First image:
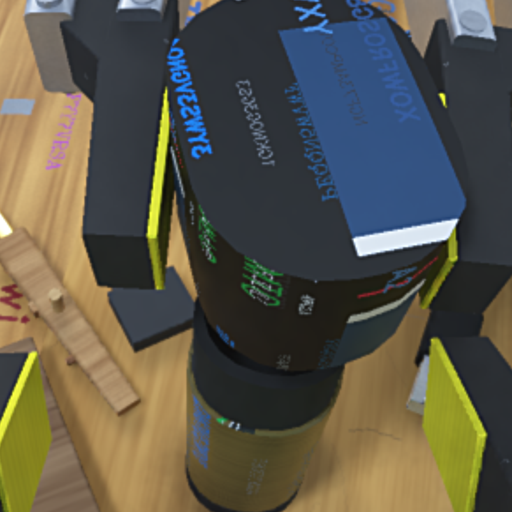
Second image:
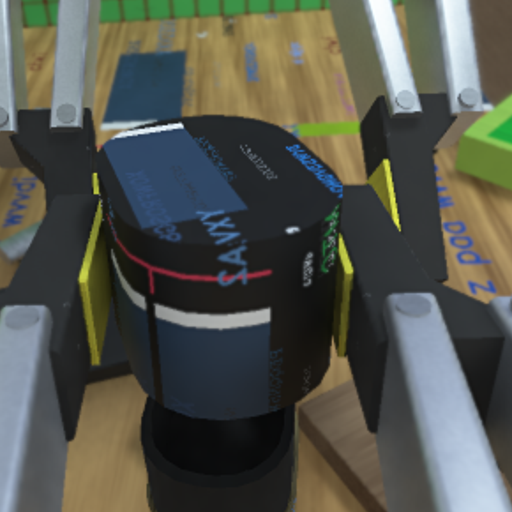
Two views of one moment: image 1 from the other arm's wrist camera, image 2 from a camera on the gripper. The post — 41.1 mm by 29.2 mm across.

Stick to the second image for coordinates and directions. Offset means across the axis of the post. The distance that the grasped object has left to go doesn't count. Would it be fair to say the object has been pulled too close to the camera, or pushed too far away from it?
pushed

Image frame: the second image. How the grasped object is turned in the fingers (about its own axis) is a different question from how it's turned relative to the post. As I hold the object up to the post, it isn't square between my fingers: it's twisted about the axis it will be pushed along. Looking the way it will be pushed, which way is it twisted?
Counterclockwise

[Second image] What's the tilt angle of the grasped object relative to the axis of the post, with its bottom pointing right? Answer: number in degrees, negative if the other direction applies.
-2

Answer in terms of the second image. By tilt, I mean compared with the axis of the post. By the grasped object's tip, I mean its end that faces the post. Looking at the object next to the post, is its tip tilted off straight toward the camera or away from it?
Its tip is tilted off toward the camera.

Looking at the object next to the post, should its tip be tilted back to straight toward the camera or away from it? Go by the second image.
Its tip should be tilted back away from the camera.

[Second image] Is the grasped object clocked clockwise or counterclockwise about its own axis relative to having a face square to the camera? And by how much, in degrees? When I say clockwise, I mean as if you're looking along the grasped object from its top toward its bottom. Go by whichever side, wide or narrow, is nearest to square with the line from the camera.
17° counterclockwise

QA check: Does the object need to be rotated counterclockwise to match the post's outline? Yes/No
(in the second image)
No

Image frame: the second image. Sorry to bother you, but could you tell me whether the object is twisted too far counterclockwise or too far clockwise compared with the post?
Counterclockwise
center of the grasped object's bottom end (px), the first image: (293, 233)
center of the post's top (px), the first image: (282, 285)
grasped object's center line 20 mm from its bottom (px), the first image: (305, 166)
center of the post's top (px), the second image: (220, 394)
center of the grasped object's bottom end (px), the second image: (217, 326)
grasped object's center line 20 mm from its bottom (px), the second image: (213, 233)
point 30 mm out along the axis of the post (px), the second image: (212, 282)
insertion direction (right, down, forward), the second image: [0.07, 0.79, 0.61]
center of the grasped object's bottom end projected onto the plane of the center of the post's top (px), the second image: (221, 389)
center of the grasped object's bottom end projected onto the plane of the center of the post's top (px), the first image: (281, 291)
